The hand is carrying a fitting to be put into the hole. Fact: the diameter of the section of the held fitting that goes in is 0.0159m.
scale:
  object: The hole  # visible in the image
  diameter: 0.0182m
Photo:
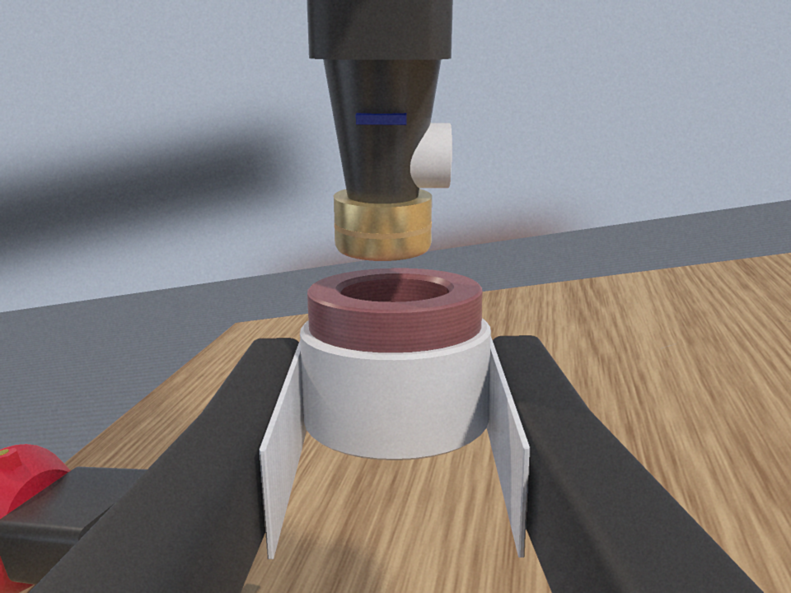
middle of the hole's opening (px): (394, 286)
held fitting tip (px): (383, 246)
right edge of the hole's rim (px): (448, 285)
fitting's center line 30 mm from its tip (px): (382, 56)
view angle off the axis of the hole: 76°
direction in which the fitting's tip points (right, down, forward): [0.00, 0.94, 0.35]
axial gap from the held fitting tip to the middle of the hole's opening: 6.7 mm
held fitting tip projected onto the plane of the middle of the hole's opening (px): (383, 286)
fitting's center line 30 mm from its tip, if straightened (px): (379, 56)
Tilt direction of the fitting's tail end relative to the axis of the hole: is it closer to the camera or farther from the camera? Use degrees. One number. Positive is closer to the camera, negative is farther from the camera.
6
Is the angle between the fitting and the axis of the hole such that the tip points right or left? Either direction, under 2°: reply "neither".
neither
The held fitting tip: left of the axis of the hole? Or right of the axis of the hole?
left
